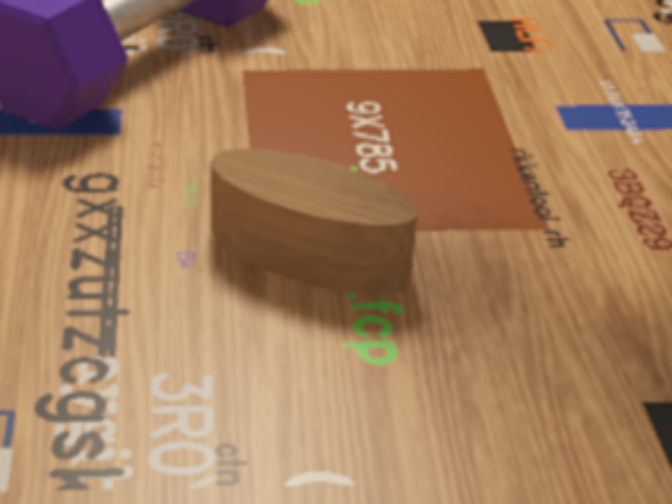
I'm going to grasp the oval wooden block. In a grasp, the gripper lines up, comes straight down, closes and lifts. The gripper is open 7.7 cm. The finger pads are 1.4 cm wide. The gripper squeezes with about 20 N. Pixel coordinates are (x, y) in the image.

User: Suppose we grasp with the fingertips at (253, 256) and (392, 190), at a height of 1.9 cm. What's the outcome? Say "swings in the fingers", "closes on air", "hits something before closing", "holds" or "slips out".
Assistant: holds
